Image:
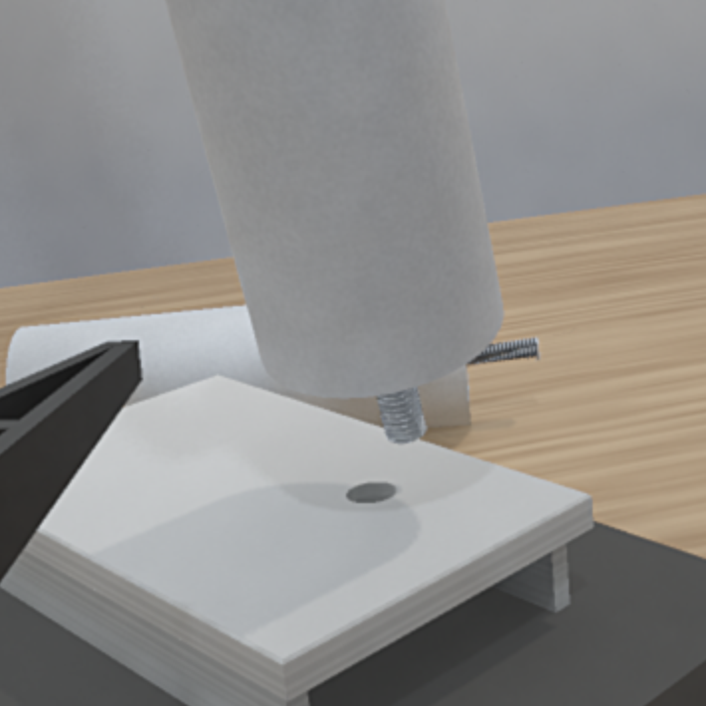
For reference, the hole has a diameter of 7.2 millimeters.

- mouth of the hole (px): [371, 492]
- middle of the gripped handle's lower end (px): [406, 432]
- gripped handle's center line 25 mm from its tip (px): [370, 278]
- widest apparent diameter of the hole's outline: 51 px
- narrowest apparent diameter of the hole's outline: 21 px
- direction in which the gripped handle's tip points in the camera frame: [0.14, 0.85, 0.52]
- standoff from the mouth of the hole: 7.2 mm
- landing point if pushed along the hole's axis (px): [410, 479]
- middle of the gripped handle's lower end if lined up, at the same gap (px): [366, 445]
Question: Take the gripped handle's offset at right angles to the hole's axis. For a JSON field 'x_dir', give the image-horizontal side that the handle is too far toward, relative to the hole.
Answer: right
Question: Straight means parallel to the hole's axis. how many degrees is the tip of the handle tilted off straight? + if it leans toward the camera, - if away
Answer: -12.1°
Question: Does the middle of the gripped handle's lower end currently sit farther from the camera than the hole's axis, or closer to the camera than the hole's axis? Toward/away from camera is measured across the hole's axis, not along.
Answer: farther
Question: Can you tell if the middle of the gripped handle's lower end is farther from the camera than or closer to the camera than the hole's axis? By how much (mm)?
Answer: 2.9 mm farther
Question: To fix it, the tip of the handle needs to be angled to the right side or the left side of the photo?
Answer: It needs to be angled to the left side.
